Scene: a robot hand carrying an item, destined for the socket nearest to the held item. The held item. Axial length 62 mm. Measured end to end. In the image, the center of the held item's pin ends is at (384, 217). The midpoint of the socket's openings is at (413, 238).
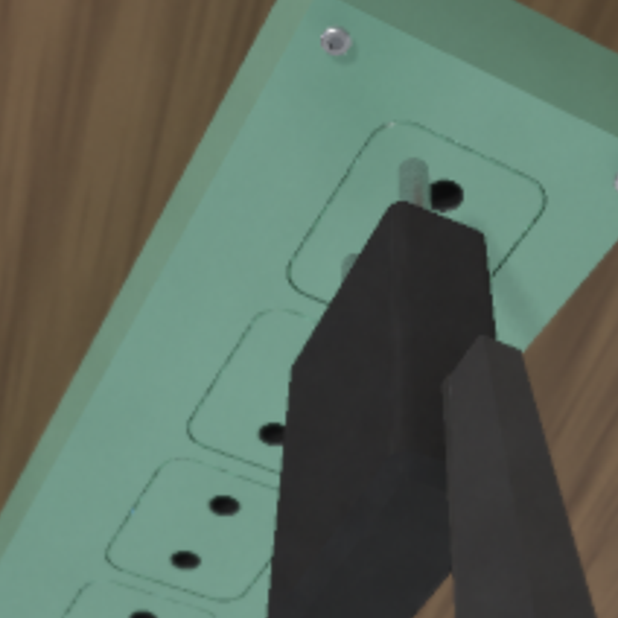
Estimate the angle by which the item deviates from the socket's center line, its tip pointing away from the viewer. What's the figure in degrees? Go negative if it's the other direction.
0.0
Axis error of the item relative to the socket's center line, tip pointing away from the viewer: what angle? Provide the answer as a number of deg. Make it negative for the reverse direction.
0.0
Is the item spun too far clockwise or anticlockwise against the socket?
anticlockwise
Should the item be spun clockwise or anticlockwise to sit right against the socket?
clockwise
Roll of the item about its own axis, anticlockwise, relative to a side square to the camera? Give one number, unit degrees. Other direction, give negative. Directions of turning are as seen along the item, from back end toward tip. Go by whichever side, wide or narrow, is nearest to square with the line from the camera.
-25.8
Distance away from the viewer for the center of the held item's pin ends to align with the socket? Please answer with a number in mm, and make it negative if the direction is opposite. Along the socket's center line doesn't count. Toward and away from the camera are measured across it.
11.2
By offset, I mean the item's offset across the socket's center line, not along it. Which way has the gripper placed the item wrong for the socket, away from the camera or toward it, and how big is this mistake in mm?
Toward the camera, 11.2 mm.
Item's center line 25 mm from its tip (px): (383, 333)
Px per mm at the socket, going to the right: 6.3
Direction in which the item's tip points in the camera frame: [0.00, -0.58, 0.82]
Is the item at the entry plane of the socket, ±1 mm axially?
No
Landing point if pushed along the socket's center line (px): (384, 181)
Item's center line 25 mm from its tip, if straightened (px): (383, 333)
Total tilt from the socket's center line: 0.0°
